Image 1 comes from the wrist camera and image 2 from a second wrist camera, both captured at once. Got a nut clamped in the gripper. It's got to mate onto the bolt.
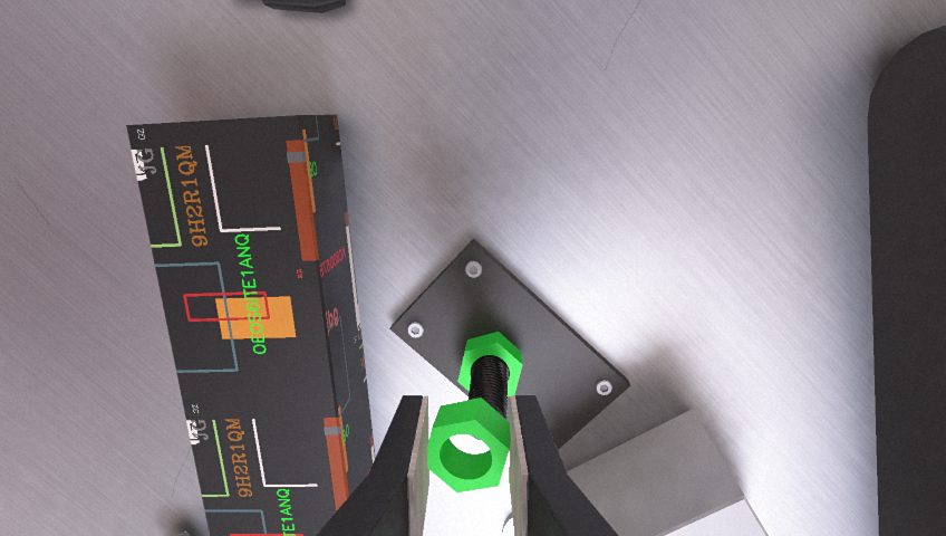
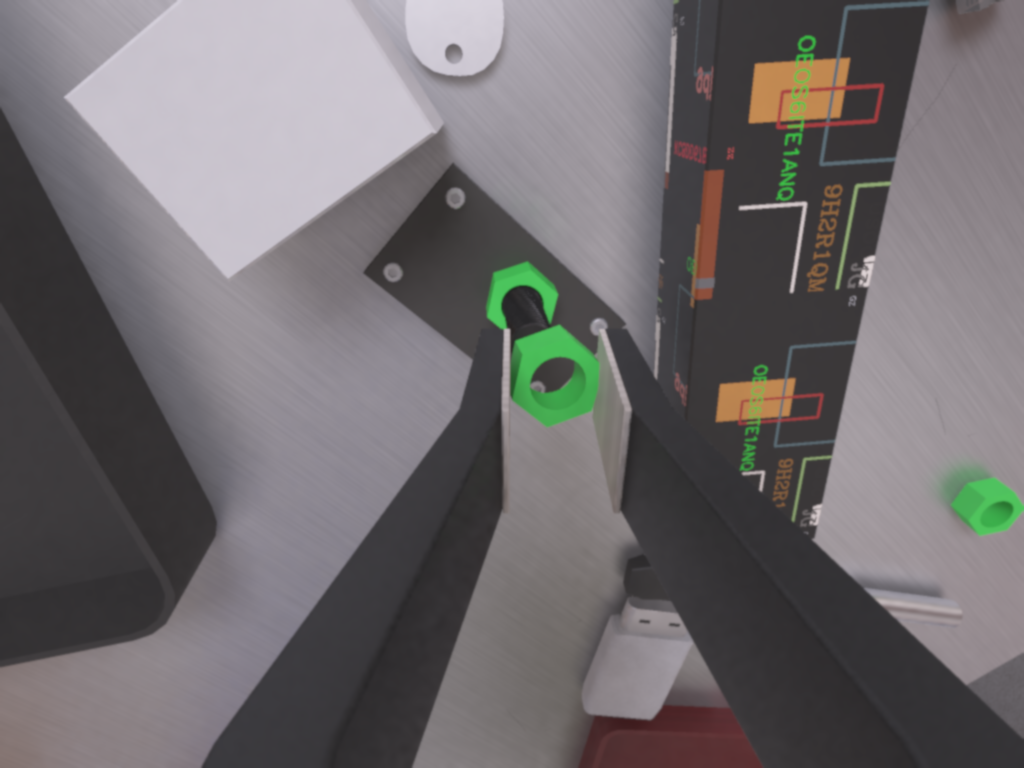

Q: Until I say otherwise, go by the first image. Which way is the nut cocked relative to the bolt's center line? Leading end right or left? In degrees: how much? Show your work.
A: Leading end at (472, 432)
10 mm back along its center line: (464, 462)
If it were straight, that would be at (468, 459)
The difference has a component of 4.1 px left
At about 5.02 px/mm, that's 4.1 / 5.02 = 0.8 mm
Its back end leans asin(0.8 / 10) = 5° that way, so its leading end points right
Answer: right, 5 deg
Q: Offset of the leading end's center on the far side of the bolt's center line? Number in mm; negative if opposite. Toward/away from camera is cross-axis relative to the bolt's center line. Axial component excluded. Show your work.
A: The first image: leading end at (472, 432), bolt at (485, 423)
The second image: leading end at (548, 368), bolt at (532, 345)
Let g be the gap along the axis, d the offset away from the first image's camera, and s the offset to the right in the first image
s ≈ -2.7 mm
In the first image it looks 2.2 mm out along the axis: 0.5 g + 0.86 d + 0.02 s = 2.2
In the second image it looks 5.2 mm out along the axis: 0.39 g - 0.87 d - 0.31 s = 5.2
Solving: g = 7.4 mm, d = -1.7 mm
Answer: -1.7
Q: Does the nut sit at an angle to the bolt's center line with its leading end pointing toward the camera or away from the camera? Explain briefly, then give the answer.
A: If it were straight, the nut would be seen about 31° from end-on
It's seen about 36° from end-on
Its back end leans 36 - 31 = 5° away from the camera, so its leading end points toward the camera
Answer: toward
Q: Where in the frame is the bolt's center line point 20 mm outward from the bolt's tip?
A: (480, 476)
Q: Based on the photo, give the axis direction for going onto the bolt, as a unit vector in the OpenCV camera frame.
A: [0.07, -0.26, 0.96]
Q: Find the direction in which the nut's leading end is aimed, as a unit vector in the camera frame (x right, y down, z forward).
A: [0.16, -0.32, 0.93]
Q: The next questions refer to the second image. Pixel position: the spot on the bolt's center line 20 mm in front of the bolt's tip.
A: (543, 387)
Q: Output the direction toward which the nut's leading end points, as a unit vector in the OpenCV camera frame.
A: [-0.16, -0.37, 0.92]
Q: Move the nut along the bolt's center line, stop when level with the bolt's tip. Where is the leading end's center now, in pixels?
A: (544, 353)
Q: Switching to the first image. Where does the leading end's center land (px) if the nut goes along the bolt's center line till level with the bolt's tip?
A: (474, 415)
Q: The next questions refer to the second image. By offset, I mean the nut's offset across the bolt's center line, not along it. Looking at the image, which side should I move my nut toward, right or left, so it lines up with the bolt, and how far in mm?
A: Left, 1.9 mm
